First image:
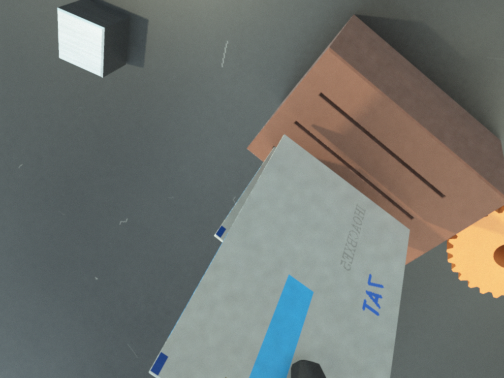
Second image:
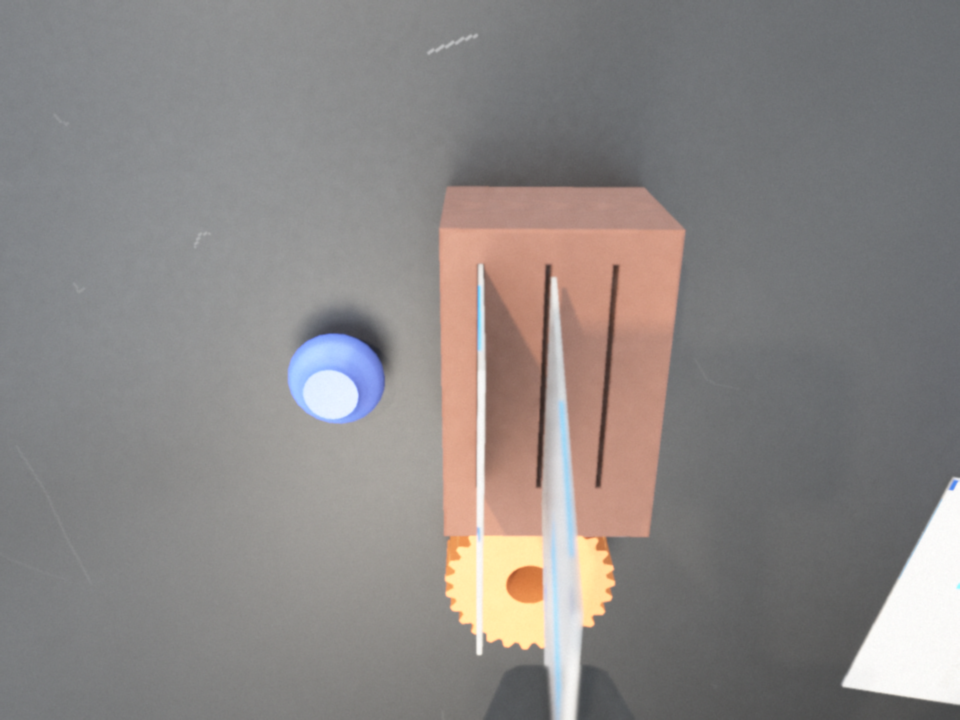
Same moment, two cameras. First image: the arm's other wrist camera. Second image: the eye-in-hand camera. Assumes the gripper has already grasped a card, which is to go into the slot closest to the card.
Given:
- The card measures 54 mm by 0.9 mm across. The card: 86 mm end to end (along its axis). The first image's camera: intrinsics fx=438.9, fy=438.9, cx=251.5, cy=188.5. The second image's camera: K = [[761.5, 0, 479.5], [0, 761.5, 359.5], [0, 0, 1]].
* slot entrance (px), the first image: (354, 171)
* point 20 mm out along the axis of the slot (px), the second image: (551, 428)
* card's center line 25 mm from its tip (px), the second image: (551, 469)
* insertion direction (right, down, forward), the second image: [0.00, -0.41, 0.91]
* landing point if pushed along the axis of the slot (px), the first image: (352, 168)
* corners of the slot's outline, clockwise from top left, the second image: (545, 269), (551, 269), (541, 484), (536, 484)
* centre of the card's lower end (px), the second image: (548, 399)
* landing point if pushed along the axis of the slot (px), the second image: (544, 379)
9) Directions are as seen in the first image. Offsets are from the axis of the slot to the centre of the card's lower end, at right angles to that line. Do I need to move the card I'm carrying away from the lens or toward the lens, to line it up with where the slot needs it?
I need to move it away from the lens.
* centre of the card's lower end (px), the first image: (347, 183)
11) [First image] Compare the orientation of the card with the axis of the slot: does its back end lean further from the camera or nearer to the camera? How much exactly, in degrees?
further, 4 degrees
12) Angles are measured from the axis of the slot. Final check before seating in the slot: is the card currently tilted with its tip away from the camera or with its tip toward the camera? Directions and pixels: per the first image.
It is tilted with its tip 4° toward the camera.
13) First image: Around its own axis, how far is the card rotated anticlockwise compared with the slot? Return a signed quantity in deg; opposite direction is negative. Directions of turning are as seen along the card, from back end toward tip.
0
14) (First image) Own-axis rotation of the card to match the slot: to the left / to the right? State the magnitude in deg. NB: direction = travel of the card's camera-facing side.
0 degrees
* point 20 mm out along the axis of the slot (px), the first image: (343, 203)
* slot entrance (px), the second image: (543, 383)
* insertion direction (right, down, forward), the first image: [0.36, -0.54, 0.76]
